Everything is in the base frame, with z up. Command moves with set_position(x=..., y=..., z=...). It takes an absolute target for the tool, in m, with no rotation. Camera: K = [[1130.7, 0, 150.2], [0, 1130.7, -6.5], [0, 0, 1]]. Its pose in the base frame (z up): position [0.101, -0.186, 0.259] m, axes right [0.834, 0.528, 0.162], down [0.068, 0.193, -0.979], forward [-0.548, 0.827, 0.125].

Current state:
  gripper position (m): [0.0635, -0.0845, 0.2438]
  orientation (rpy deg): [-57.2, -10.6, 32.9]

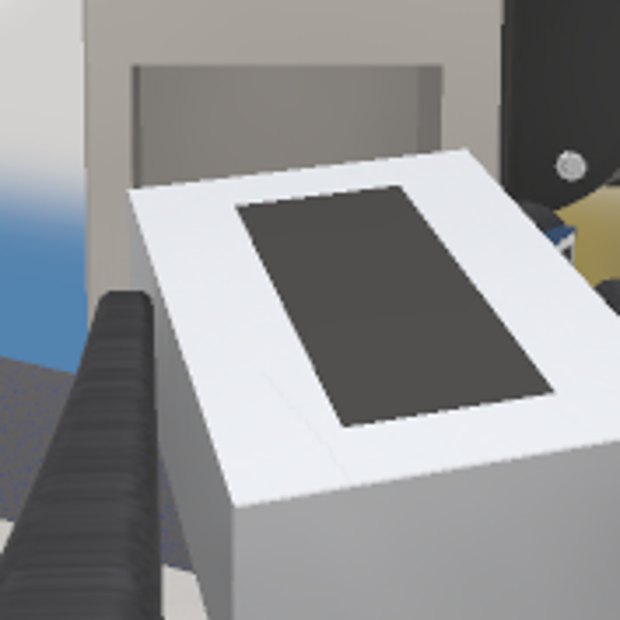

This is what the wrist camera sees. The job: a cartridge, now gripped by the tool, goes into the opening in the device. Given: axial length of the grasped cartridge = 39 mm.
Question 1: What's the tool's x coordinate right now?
0.0635
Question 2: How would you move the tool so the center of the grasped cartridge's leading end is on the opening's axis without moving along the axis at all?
set_position(x=0.0631, y=-0.0864, z=0.2498)
